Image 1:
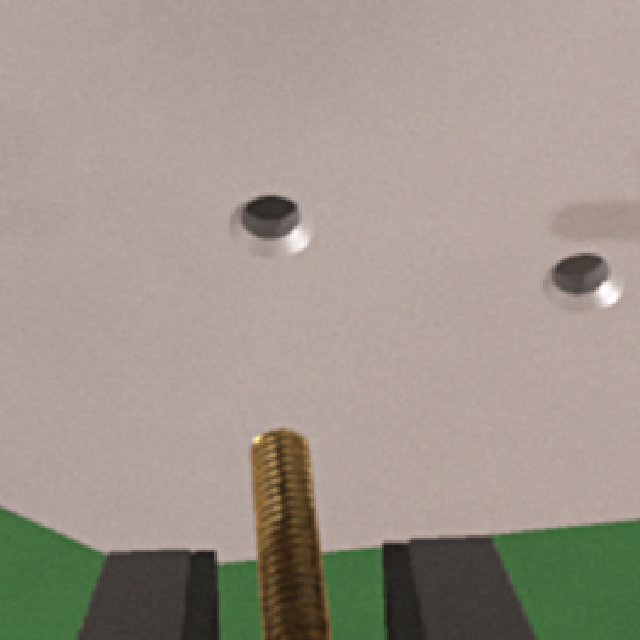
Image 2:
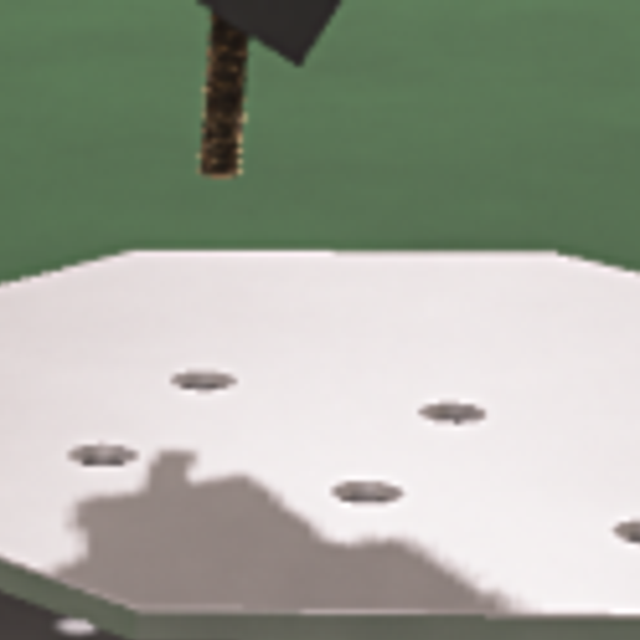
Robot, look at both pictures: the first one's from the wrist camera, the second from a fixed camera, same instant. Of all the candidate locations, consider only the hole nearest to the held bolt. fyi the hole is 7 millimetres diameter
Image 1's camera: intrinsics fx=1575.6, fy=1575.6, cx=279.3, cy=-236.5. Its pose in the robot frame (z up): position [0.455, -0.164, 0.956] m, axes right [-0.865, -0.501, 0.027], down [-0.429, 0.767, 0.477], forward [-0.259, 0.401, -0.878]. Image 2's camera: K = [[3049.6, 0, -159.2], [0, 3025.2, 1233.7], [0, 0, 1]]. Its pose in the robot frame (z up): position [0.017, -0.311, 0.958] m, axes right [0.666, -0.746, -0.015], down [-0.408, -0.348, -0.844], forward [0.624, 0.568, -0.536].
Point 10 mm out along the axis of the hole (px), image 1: (273, 294)
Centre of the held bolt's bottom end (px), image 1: (279, 448)
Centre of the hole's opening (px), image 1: (271, 226)

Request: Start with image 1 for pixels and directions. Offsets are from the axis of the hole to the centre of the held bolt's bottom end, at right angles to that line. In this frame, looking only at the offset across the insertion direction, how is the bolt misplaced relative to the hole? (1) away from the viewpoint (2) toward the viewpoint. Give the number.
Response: 2
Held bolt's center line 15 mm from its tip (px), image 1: (292, 589)
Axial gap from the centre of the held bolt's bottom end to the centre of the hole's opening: 30 mm

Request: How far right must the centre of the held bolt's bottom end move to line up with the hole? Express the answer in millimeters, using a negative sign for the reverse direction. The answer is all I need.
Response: 0
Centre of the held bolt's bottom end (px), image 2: (218, 173)
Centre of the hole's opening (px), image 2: (203, 380)
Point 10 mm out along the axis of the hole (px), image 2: (206, 313)
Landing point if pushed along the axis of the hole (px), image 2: (208, 381)

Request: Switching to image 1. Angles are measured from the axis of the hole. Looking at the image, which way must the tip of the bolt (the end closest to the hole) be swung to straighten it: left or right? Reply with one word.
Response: right

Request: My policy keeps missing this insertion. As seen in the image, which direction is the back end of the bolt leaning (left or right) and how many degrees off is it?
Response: Right, 3 degrees
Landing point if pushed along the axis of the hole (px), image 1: (272, 221)

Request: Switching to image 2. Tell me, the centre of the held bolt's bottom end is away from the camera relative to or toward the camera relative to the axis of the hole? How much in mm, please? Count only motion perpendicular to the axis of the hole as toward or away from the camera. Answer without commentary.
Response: 0 mm
